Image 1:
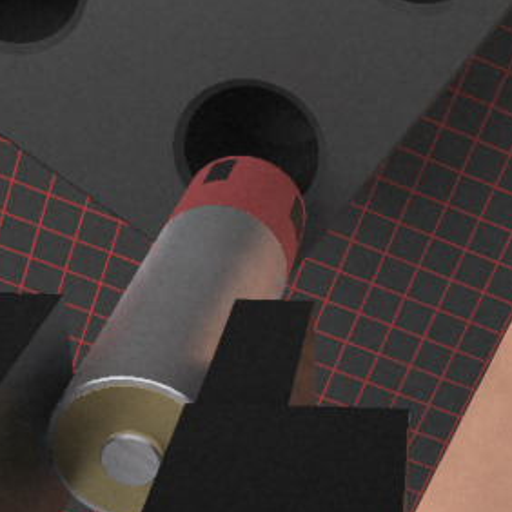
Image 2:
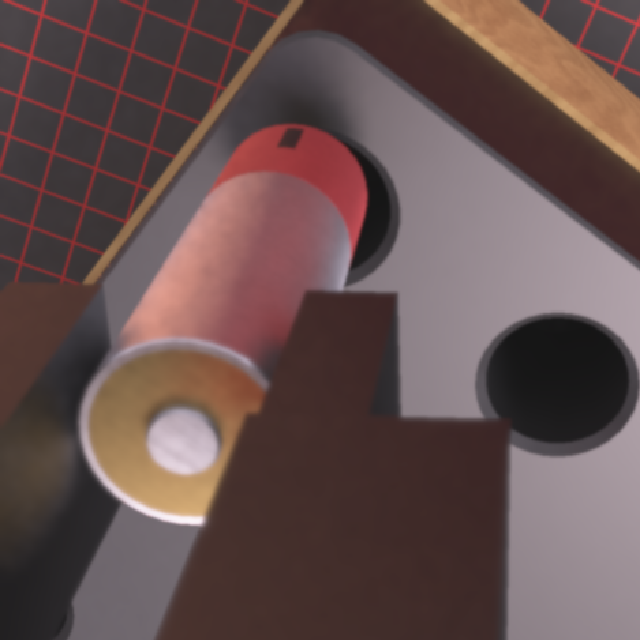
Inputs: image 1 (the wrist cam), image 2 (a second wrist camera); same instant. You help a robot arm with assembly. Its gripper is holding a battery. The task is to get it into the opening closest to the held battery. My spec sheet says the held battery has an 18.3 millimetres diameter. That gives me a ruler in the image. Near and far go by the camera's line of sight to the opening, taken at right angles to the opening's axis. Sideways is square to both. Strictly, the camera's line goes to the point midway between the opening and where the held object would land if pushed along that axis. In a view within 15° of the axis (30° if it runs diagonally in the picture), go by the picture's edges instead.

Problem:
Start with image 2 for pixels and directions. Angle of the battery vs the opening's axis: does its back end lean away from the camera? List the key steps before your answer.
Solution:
If it were straight, the battery would be seen about 23° from end-on
It's seen about 21° from end-on
Its back end leans 23 - 21 = 2° towards the camera, so its leading end points away from the camera
So: No
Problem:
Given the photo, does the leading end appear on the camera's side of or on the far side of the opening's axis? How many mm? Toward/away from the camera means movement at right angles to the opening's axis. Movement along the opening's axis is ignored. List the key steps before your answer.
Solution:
Image 2: leading end at [295, 192], opening at [312, 211]
Image 1: leading end at [245, 212], opening at [250, 154]
Let g be the gap along the axis, d the offset away from image 2's camera, and s the offset to the right in image 2
s ≈ -2.9 mm
In image 2 it looks -1.4 mm out along the axis: 0.4 g + 0.92 d + 0.02 s = -1.4
In image 1 it looks 8.1 mm out along the axis: 0.34 g - 0.94 d + 0.03 s = 8.1
Solving: g = 9.1 mm, d = -5.4 mm
So: Camera's side, 5.4 mm
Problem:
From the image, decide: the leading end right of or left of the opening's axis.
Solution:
Left
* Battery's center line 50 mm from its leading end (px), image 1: [168, 380]
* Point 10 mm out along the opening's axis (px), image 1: [240, 175]
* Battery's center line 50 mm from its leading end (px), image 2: [220, 360]
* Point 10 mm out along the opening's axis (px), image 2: [300, 239]
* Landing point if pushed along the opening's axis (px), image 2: [307, 168]
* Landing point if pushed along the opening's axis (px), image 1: [254, 192]
